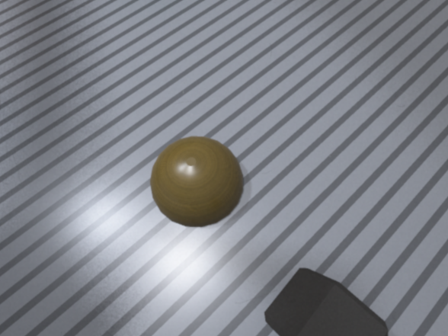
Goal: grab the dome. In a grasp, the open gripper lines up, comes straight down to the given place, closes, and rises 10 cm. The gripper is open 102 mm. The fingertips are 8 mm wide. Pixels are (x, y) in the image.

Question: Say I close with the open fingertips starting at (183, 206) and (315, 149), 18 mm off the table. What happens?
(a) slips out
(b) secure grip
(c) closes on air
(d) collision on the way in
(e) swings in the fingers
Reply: d
